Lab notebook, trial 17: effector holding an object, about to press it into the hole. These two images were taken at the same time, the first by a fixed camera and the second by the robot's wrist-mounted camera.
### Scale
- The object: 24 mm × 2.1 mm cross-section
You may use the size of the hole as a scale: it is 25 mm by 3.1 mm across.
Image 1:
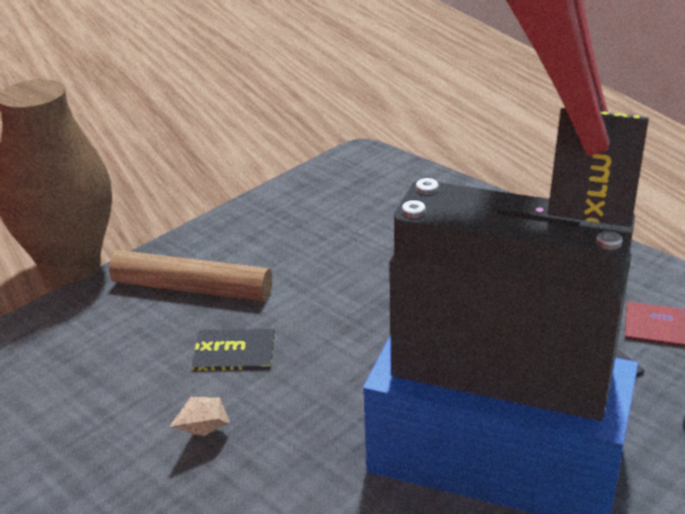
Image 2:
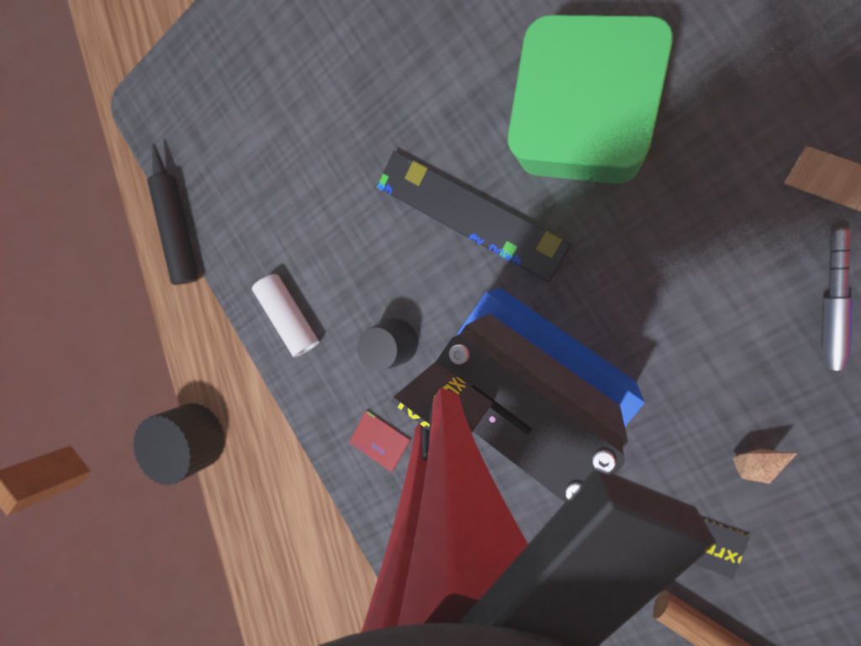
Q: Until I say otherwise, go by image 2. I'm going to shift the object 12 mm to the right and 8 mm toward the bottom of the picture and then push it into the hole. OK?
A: Not yet. Tilt the object's tail end 6 degrees to the right and 8 degrees toward the top of the picture, pivoting on its leading end. Then make that move, and push it straight in.
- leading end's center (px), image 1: x=589, y=220
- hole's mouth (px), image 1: x=536, y=218
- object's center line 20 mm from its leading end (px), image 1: x=598, y=154
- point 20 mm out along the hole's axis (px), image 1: x=542, y=158
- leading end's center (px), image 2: x=462, y=383
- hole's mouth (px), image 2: x=499, y=409
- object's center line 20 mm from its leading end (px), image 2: x=440, y=407
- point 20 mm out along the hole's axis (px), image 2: x=488, y=427
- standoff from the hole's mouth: 2 mm
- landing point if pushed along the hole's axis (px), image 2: x=464, y=382
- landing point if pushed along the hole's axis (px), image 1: x=588, y=226
